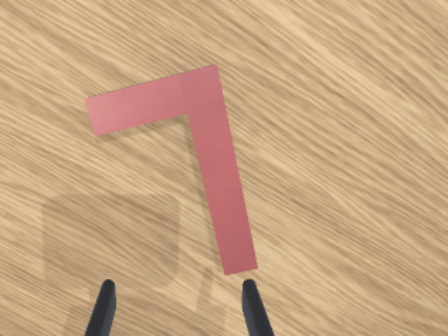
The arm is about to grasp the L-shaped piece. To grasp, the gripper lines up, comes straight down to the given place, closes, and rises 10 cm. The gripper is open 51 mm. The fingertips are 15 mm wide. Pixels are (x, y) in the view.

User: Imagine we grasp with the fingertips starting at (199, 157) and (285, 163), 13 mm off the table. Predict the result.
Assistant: A finger hits the L-shaped piece on the way in.
